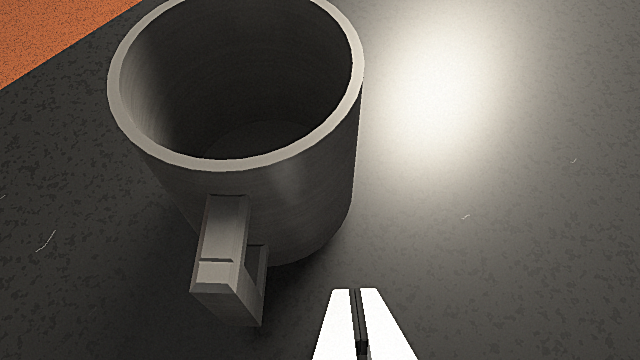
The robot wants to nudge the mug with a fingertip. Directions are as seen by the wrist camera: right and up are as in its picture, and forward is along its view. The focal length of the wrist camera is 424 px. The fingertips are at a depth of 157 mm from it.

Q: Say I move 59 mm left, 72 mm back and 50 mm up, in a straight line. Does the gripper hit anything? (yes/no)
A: yes
